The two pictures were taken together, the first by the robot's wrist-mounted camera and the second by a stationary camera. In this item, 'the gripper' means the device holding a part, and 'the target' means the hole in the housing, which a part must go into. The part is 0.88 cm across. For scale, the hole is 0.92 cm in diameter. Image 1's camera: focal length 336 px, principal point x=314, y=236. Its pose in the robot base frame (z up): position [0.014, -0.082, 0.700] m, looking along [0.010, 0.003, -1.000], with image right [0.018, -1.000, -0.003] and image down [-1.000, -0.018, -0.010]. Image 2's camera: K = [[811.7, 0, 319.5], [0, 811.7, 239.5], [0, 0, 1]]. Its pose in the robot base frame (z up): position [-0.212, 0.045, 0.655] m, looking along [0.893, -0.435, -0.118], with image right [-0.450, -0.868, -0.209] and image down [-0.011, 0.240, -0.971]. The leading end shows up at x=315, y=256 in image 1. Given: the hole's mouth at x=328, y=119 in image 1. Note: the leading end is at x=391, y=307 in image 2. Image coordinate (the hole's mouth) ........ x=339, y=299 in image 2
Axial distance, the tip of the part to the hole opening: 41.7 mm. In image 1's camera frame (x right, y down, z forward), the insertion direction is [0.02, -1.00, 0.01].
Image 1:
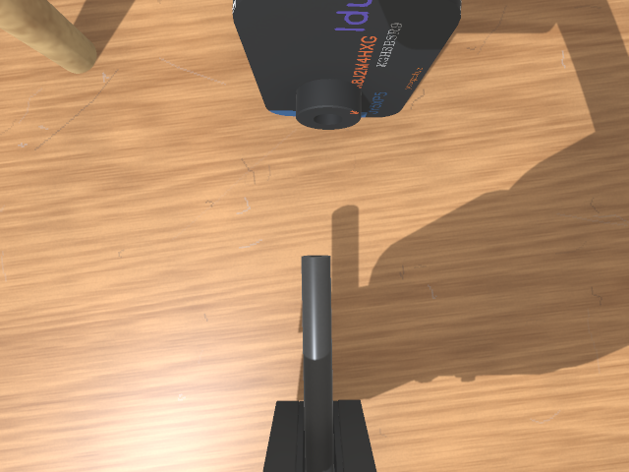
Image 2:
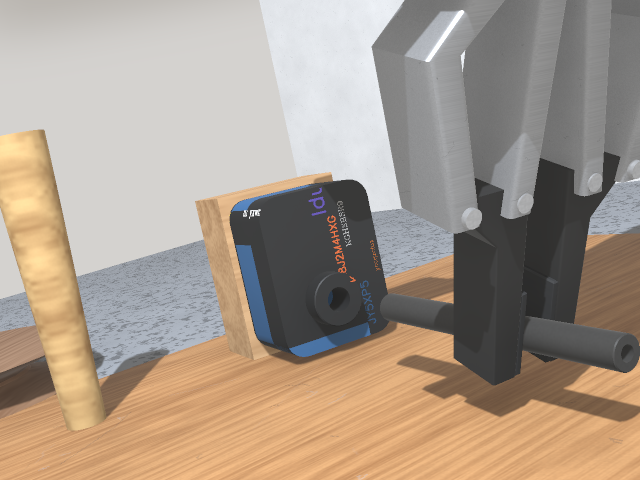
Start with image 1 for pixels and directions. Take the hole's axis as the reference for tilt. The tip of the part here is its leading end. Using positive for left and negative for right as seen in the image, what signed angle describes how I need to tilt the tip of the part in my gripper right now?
-2°
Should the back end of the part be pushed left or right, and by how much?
Left, 2°
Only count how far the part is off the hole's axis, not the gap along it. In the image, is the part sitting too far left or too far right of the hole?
Left
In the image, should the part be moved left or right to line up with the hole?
Right
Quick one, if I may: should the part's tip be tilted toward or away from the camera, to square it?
Away
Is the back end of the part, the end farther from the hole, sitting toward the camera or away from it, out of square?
Away from it
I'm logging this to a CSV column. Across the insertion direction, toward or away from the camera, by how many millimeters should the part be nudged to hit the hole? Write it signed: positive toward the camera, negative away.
-1.7
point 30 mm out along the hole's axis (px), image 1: x=326, y=217
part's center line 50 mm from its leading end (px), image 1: x=318, y=420
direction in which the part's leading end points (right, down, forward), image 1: [-0.02, -1.00, -0.03]
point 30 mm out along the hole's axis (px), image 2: x=381, y=306
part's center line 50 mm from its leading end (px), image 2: x=498, y=327
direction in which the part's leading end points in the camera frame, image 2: [-0.49, -0.04, 0.87]
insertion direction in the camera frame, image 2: [-0.45, -0.01, 0.89]
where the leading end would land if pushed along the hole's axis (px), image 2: x=331, y=297
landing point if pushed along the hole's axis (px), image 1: x=318, y=117
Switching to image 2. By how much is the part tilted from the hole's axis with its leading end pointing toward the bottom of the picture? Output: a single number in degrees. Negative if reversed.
-1
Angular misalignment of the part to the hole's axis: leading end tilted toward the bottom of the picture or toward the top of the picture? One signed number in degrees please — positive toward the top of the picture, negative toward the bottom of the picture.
1
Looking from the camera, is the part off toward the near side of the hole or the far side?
Near side
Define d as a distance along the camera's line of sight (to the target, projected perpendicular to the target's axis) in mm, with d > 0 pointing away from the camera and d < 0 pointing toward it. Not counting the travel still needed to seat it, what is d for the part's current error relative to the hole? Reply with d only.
-3.4
